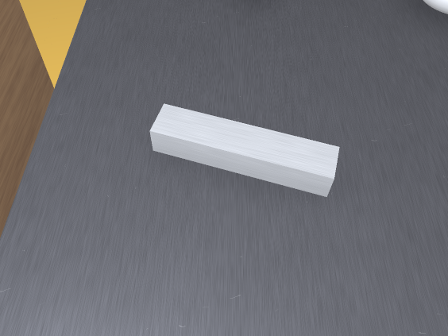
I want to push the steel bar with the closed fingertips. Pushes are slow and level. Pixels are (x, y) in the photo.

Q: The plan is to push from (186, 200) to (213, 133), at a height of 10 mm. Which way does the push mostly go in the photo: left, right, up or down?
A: up

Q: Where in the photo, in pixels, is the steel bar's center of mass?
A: (242, 148)

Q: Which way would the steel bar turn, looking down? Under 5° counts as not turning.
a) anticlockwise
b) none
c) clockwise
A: c
